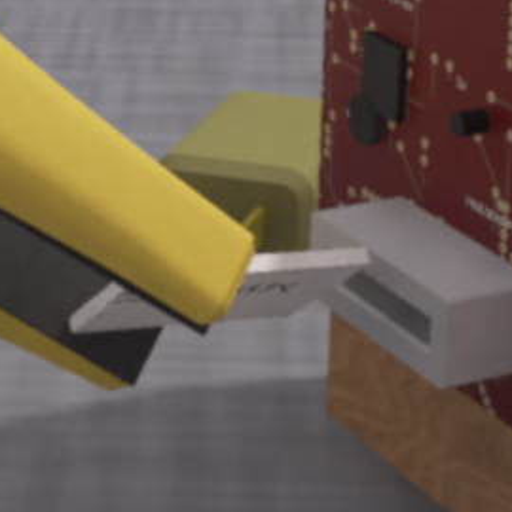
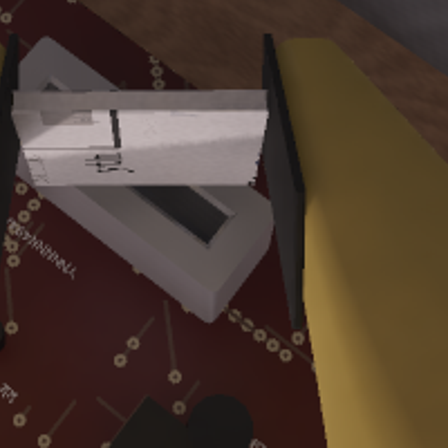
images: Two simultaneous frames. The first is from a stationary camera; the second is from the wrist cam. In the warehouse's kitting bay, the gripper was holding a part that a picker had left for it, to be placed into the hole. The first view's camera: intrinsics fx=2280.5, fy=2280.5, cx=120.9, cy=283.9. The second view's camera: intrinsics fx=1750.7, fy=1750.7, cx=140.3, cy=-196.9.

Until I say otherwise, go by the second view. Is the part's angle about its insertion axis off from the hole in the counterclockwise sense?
Yes.
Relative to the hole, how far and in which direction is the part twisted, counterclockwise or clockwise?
It's twisted 38° counterclockwise.
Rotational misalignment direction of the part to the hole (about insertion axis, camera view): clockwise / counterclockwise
counterclockwise
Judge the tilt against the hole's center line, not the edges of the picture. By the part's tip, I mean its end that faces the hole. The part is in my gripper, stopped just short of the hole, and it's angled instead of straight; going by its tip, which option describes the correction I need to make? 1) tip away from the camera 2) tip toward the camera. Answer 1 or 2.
2
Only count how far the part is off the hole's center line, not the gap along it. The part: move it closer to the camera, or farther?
Farther
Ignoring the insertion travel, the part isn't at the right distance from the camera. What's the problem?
It's too close to the camera.
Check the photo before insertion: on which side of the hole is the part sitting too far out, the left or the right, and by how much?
The right, 2.0 mm
